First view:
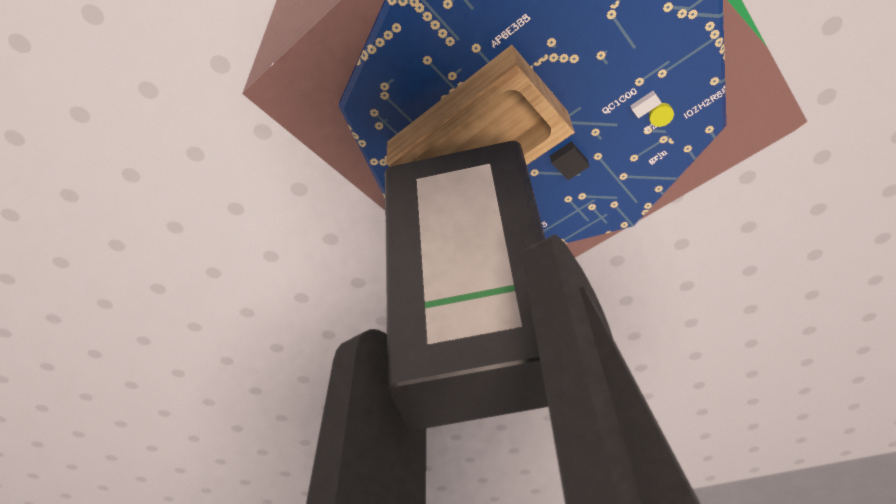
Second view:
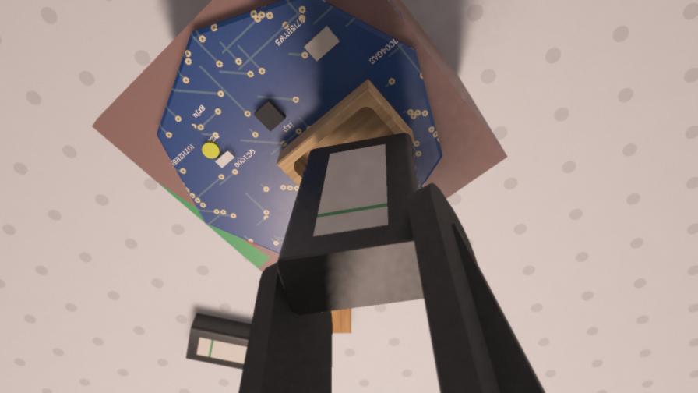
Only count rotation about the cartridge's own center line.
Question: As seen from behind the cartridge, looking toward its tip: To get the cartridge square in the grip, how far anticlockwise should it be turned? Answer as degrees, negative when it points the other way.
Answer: 21

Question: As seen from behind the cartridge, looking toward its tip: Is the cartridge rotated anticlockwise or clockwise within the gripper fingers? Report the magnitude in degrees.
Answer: Clockwise, 21°

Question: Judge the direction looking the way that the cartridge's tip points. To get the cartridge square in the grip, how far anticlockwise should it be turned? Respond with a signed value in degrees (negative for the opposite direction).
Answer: 21

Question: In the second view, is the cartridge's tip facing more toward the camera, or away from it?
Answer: Away
